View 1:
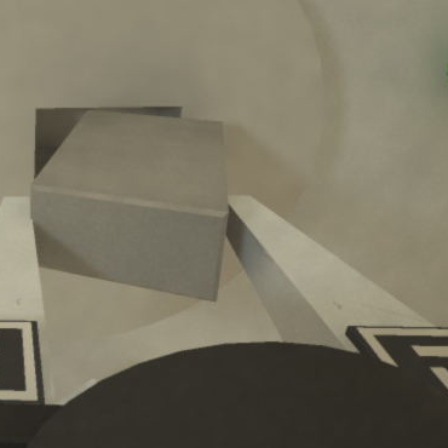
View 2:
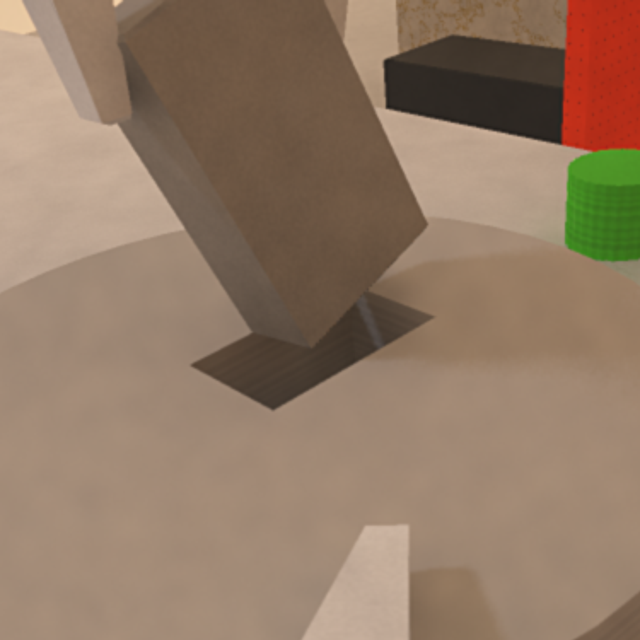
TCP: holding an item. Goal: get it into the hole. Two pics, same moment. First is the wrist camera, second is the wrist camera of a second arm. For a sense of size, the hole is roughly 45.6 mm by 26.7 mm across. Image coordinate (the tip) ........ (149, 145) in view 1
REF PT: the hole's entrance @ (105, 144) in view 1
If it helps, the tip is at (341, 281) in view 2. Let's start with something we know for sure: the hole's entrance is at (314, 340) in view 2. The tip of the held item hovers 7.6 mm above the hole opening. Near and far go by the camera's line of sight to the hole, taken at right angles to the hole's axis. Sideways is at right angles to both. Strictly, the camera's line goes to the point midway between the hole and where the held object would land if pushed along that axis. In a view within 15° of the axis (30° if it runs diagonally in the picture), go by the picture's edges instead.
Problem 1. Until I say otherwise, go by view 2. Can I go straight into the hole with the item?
Not yet. Swing the item's rear end 20.5° right and 5.7° farther from the camera, pivoting on its tip. Move the item 7.0 mm left and 10.5 mm closer to the camera. Then push it straight in.
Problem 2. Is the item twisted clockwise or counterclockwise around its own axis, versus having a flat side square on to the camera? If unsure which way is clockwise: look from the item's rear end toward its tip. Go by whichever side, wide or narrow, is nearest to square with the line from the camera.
Counterclockwise
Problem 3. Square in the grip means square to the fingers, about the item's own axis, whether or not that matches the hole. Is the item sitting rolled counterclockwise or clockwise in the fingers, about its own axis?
Clockwise
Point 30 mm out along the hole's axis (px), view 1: (123, 193)
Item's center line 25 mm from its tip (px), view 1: (141, 172)
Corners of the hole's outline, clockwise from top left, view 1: (35, 108), (182, 106), (171, 179), (34, 179)
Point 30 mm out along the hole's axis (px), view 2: (298, 204)
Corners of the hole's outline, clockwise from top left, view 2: (189, 365), (347, 283), (435, 316), (273, 410)
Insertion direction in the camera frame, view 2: [0.10, 0.83, 0.55]
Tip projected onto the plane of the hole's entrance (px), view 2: (344, 313)
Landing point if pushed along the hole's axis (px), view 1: (144, 134)
